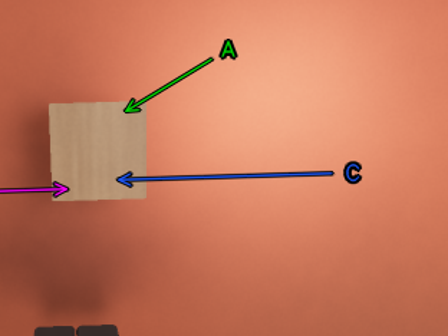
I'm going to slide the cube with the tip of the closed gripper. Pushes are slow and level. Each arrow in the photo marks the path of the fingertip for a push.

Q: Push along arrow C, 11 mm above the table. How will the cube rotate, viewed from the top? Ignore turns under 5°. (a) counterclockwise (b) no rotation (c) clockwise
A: c
